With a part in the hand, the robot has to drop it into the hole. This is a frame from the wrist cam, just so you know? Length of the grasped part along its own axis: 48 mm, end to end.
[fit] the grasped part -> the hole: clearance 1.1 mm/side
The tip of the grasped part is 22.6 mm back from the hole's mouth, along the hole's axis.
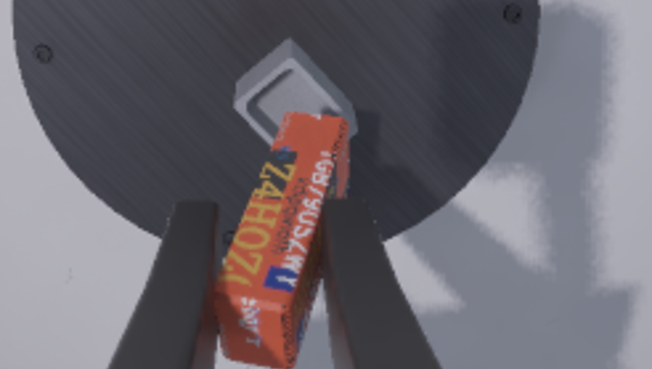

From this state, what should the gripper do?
Swing the part's tail end 18° to the right and 15° toward the viewer, pivoting on its leading end. Twist it 40° anticlockwise, as seen from its tail end. Move the part 3.9 mm to the left and 2.6 mm away from the viewer. Then slide it straight in.
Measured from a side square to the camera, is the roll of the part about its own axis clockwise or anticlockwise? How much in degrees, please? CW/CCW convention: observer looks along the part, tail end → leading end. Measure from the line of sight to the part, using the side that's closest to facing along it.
anticlockwise, 15°
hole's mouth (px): (296, 118)
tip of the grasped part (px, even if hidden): (318, 147)
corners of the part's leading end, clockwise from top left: (290, 111), (344, 118), (345, 181), (294, 174)
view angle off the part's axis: 44°
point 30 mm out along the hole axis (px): (302, 177)
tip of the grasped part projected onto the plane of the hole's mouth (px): (312, 105)
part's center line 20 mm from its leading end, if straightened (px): (325, 194)
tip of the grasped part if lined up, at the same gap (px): (300, 161)
